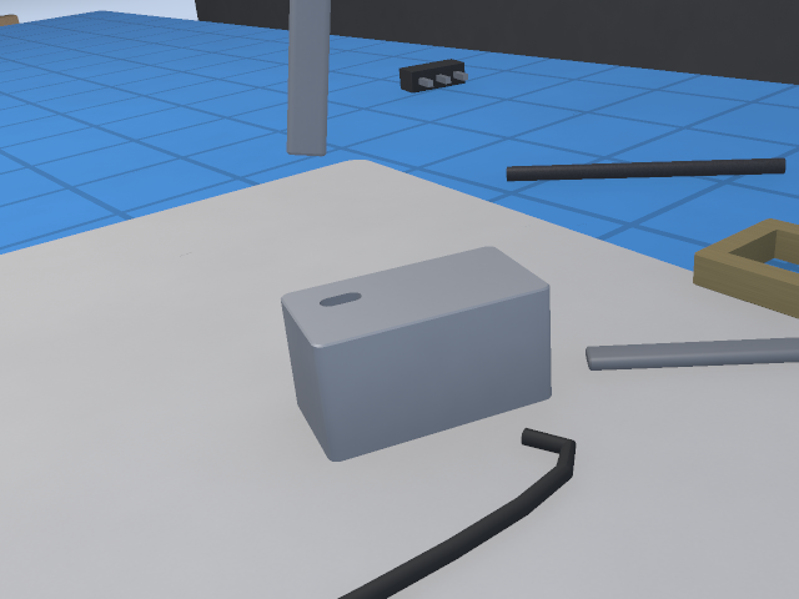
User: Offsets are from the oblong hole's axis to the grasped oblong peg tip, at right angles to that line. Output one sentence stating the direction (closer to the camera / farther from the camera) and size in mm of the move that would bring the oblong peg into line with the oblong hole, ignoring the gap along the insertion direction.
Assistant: Move it 7.1 mm closer to the camera.
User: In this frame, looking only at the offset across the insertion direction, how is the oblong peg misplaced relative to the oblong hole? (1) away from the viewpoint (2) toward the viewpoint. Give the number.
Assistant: 1
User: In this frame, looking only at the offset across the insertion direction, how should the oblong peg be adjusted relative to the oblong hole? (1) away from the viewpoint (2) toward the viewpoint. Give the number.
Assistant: 2
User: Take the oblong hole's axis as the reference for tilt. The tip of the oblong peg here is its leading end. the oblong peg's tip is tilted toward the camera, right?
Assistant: yes
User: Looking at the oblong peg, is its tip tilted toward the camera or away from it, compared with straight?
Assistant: toward
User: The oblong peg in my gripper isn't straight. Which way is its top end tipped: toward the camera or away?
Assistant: Away from the camera.
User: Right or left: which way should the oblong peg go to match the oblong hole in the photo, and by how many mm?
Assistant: Right, 3.5 mm
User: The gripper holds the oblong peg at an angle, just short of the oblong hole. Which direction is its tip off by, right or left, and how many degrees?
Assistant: Left, 9.1 degrees
